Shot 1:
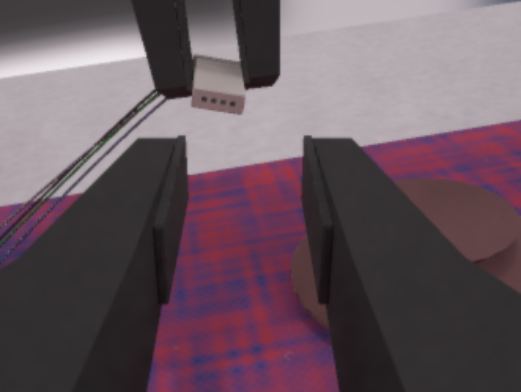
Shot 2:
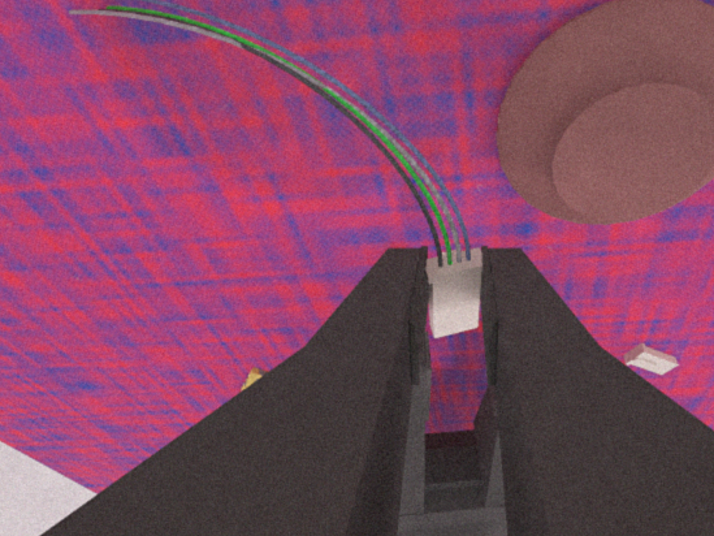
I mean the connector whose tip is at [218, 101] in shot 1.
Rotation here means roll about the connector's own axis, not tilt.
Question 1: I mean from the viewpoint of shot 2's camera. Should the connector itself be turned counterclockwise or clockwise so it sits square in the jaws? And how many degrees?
Clockwise, 17°
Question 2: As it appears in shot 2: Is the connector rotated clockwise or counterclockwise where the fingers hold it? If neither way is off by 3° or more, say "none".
Counterclockwise
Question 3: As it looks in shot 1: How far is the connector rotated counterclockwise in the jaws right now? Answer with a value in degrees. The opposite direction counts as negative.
-17
